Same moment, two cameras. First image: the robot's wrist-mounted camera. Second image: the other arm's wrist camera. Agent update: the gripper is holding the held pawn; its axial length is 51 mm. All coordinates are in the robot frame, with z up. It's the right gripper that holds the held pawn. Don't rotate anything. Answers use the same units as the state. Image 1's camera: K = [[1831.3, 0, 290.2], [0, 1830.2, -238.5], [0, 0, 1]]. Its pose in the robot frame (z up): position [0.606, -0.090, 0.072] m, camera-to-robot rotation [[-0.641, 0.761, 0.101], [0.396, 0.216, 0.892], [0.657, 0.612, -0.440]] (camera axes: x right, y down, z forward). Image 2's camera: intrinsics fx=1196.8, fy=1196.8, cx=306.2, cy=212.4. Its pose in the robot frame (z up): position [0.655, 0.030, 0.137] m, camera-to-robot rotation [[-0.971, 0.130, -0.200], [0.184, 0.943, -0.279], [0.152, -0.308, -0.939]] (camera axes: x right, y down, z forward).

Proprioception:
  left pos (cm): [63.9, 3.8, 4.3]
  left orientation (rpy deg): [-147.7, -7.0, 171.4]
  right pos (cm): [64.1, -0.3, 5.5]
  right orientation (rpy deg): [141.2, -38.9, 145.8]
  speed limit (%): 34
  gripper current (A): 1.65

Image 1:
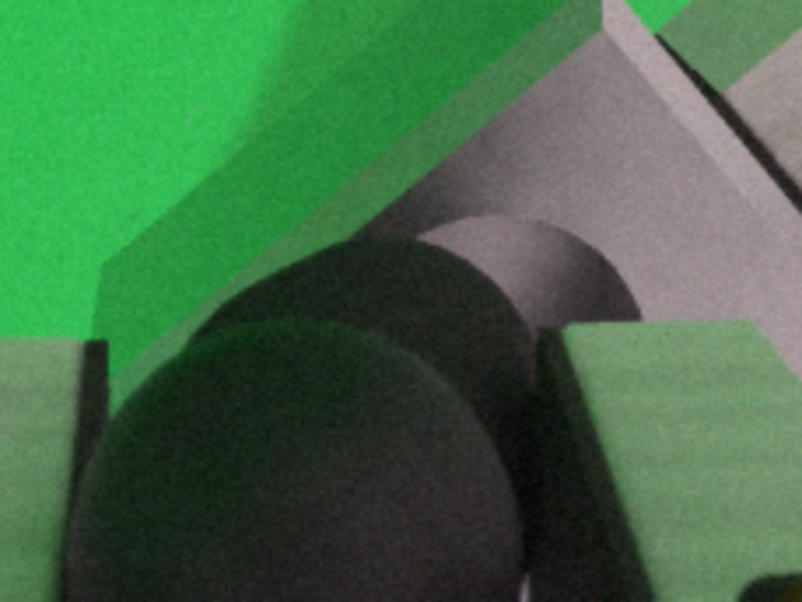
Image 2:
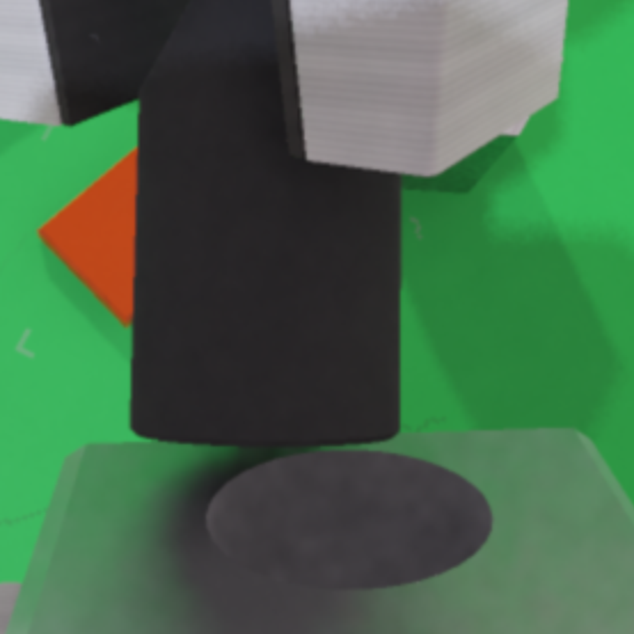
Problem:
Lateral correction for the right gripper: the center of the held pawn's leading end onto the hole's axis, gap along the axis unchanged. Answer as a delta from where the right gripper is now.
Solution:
[-0.5, 0.3, 0.4]
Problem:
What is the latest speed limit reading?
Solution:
34%
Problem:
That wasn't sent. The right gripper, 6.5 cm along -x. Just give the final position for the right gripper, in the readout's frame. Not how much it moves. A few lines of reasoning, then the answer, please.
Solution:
Now at [64.1, -0.3, 5.5]
Move by [-6.5, 0.0, 0.0]
x: 64.1 - 6.5 = 57.6
y: -0.3 + 0.0 = -0.3
z: 5.5 + 0.0 = 5.5
So: [57.6, -0.3, 5.5]
